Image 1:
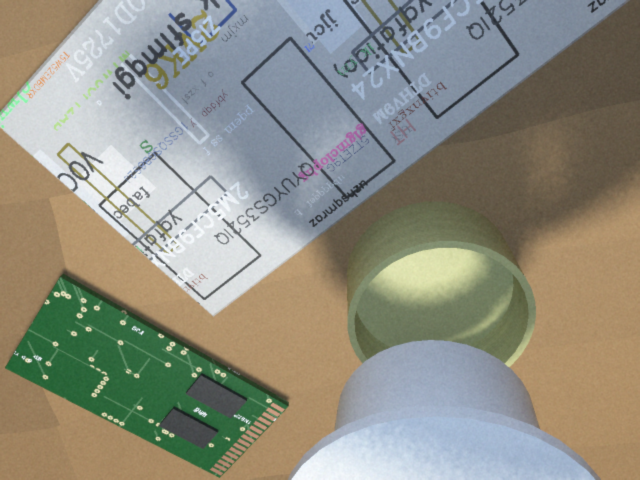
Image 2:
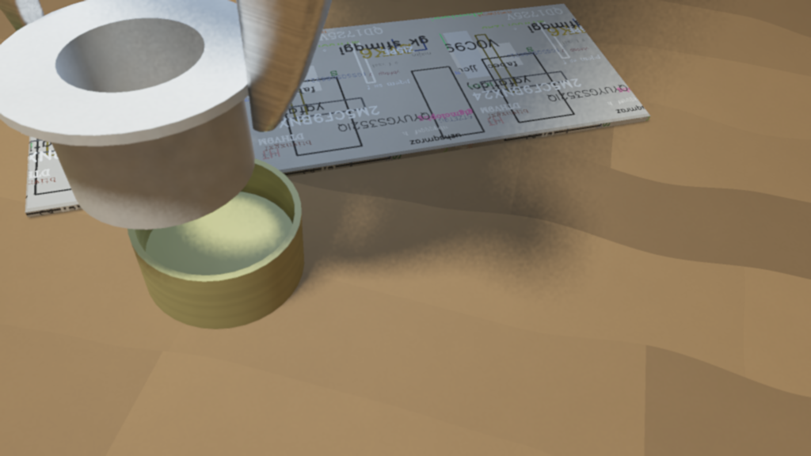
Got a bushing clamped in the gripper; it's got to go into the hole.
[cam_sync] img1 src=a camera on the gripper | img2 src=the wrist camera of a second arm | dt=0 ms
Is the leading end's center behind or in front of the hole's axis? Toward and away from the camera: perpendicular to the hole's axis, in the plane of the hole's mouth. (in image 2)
in front
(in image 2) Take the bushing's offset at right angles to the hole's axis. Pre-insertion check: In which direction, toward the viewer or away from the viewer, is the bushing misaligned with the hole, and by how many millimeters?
Toward the viewer, 3.0 mm
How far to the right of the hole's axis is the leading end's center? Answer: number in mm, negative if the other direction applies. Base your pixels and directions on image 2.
-7.6
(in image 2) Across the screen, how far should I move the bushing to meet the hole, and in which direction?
7.6 mm to the right
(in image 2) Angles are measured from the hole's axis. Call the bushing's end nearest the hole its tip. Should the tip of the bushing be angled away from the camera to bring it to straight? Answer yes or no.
yes
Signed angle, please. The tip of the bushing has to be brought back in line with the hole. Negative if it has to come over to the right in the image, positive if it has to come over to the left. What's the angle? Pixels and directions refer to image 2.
2°
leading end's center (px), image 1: [433, 421]
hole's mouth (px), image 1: [440, 323]
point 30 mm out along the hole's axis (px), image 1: [470, 440]
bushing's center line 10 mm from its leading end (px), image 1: [436, 464]
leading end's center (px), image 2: [165, 167]
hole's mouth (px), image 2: [216, 212]
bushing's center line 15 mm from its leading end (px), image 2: [146, 102]
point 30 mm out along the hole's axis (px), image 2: [194, 106]
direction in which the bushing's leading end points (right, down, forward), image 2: [-0.01, 0.71, 0.70]
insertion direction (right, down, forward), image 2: [-0.07, 0.65, 0.76]
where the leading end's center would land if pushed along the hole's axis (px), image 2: [182, 230]
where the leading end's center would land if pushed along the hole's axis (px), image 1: [420, 353]
